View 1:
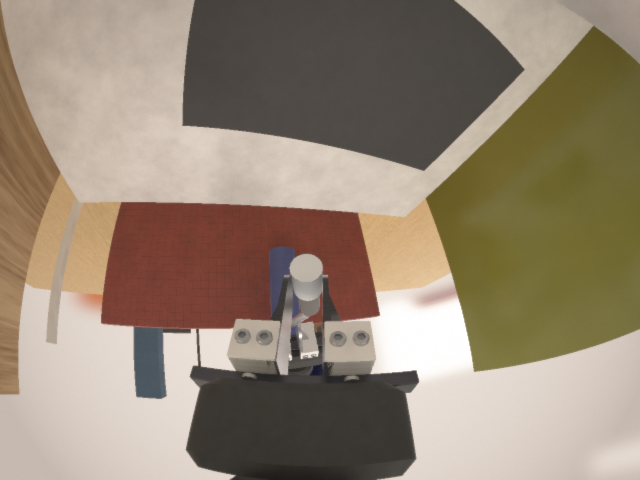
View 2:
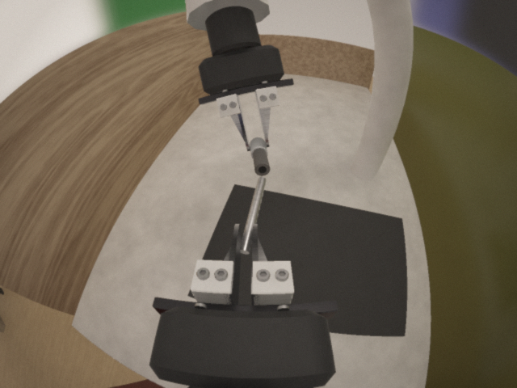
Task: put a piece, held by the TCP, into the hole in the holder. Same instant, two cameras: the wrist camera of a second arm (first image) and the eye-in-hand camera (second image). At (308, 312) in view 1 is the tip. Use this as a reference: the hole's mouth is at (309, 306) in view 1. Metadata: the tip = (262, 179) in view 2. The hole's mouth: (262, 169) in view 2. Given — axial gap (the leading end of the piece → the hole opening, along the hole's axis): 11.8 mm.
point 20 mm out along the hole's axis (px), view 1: (310, 317)
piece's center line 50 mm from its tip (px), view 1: (292, 323)
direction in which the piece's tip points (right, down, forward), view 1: [0.31, -0.43, -0.85]
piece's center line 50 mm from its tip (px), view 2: (247, 238)
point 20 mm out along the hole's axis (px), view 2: (265, 184)
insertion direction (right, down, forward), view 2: [-0.09, -0.65, 0.76]
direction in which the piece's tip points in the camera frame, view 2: [0.19, -0.79, 0.59]
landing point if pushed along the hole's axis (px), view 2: (260, 171)
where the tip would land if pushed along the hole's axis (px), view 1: (307, 305)
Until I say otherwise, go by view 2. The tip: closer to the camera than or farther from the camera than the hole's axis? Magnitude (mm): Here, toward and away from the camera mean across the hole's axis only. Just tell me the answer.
farther, 0.9 mm
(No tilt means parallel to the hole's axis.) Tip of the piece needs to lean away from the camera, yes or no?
Yes
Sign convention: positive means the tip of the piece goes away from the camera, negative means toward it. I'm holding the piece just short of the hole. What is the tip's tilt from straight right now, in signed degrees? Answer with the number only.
-10
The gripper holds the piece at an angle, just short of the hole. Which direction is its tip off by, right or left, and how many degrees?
Right, 18 degrees
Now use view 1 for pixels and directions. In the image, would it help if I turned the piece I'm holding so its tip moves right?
No
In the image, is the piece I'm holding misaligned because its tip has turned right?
Yes
